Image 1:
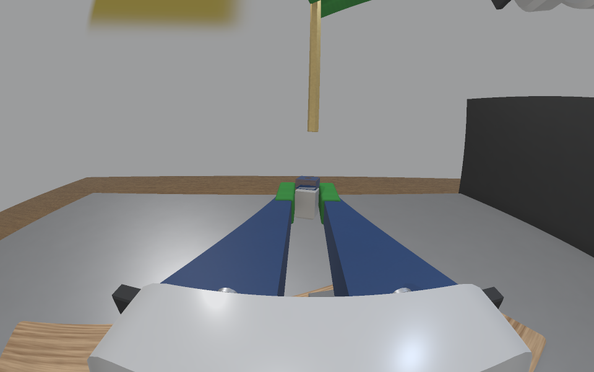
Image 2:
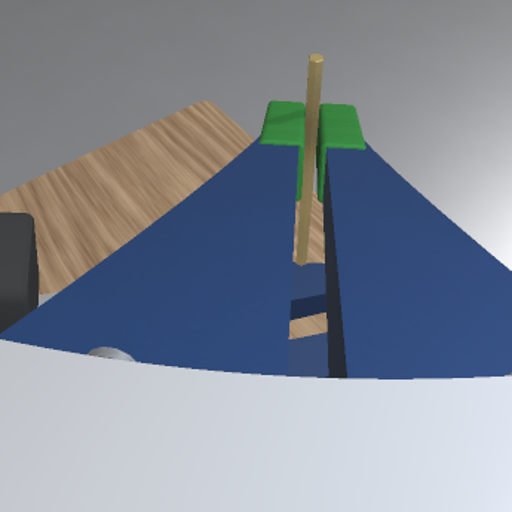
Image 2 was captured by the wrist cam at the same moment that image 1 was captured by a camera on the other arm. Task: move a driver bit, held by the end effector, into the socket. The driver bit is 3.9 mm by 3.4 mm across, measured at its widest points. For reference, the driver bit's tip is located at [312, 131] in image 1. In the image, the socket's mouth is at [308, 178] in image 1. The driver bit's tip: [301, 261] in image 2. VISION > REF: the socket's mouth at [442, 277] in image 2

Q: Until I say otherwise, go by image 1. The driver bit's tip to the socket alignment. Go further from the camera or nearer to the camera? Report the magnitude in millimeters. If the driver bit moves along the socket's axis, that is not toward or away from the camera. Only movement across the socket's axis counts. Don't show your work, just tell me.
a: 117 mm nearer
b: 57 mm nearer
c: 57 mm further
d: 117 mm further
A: c
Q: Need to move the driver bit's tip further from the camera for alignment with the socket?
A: Yes
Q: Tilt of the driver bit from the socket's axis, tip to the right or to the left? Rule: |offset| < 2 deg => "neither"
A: neither
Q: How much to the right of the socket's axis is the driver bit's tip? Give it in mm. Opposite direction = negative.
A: 1
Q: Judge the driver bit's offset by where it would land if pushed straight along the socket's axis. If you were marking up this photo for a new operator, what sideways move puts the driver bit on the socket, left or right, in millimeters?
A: Left, 1 mm
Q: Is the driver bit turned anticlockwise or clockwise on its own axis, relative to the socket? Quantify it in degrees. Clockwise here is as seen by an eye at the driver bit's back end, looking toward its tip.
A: Hard to tell from this view: probably between 7 deg clockwise and 30 deg anticlockwise. A closer look or another angle would help.
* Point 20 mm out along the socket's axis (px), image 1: [309, 143]
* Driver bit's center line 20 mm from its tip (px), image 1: [314, 75]
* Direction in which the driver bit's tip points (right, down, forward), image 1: [-0.03, 0.98, 0.22]
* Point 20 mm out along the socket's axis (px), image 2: [454, 245]
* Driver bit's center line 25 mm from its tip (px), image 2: [305, 211]
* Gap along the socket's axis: 27 mm
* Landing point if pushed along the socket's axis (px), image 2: [298, 305]
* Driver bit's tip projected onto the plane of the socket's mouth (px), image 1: [309, 206]
